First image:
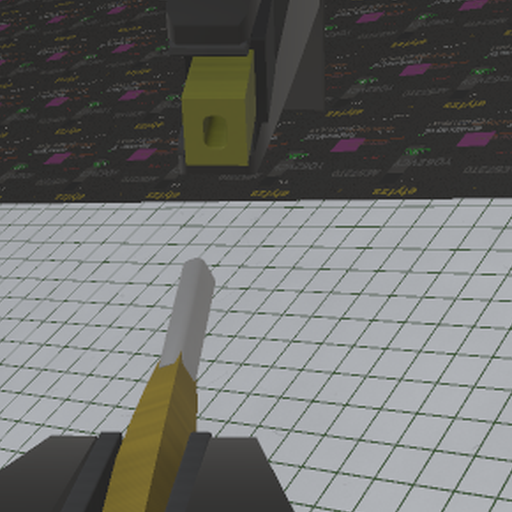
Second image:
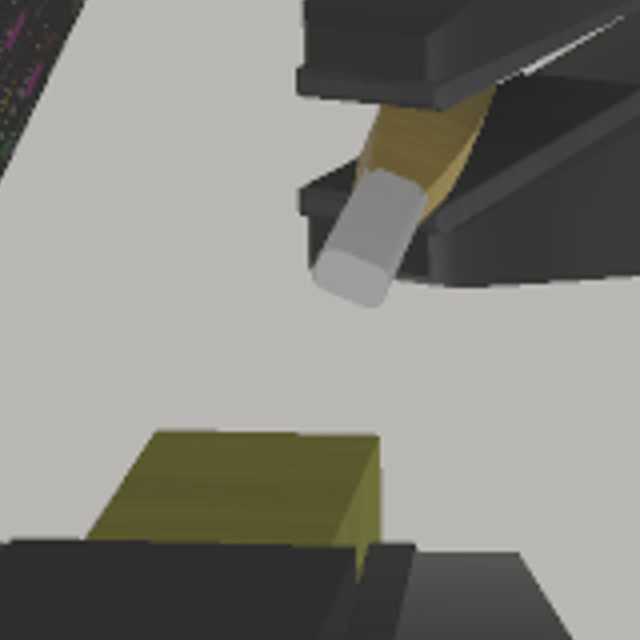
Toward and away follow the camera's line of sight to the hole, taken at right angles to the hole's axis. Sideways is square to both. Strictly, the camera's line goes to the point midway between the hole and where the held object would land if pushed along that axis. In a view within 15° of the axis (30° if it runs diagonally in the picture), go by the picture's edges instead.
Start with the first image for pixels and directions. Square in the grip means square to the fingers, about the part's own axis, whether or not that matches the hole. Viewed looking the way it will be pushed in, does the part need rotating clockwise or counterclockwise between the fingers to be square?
clockwise

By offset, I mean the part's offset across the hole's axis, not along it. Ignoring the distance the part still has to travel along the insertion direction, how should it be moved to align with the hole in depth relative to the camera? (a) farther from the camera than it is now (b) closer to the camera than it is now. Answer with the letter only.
b

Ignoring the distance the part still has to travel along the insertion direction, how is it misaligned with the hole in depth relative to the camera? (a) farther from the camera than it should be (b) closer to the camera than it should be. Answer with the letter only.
a

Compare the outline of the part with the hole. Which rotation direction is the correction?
Clockwise

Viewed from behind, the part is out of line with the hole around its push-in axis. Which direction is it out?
Counterclockwise

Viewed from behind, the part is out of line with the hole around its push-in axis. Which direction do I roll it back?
Clockwise

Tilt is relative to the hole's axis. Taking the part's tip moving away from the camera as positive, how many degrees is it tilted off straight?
-2°

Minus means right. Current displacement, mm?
-1 mm

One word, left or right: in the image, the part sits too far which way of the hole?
right

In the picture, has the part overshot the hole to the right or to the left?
It has overshot to the right.
